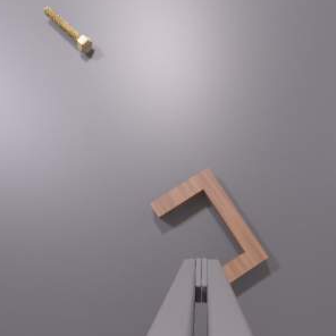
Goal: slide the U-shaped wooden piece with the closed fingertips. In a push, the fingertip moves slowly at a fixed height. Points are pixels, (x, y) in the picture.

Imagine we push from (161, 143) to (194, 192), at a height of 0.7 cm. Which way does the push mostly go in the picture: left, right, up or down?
down

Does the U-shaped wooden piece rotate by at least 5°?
No
